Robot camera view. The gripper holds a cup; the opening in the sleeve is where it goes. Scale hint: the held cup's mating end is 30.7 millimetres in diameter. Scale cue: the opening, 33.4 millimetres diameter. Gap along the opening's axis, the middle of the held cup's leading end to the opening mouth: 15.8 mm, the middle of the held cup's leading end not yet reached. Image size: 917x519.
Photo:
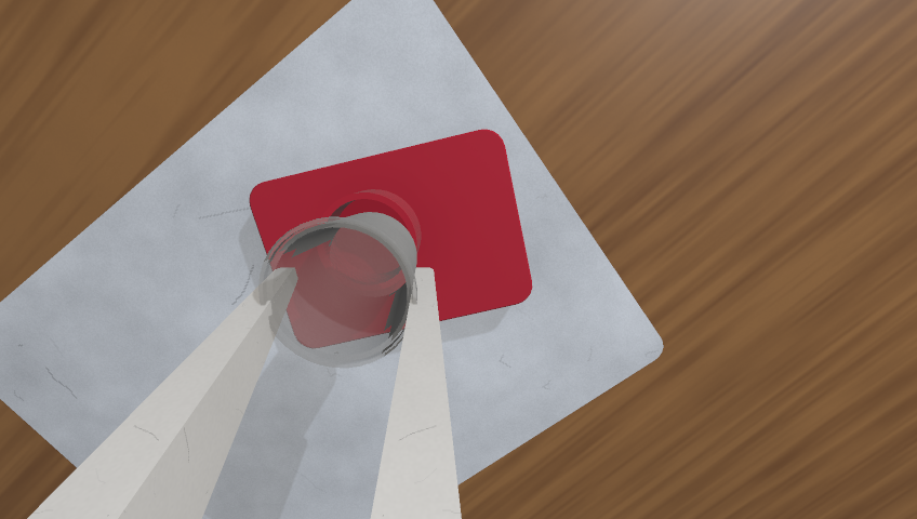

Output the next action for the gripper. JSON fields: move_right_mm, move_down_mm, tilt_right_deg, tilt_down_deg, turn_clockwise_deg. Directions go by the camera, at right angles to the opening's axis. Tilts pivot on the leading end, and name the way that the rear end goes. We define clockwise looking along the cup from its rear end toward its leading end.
{"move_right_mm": -5.3, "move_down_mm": -1.7, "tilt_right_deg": 0, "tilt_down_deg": 0, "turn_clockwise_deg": 0}

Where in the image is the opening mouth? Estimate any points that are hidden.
x=366, y=243

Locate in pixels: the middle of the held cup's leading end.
x=372, y=256

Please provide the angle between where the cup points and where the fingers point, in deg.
23

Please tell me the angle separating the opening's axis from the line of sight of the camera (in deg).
16

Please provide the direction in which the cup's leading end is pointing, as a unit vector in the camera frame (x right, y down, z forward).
[-0.01, -0.23, 0.97]

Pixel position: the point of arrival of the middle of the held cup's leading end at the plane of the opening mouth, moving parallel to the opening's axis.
x=380, y=247
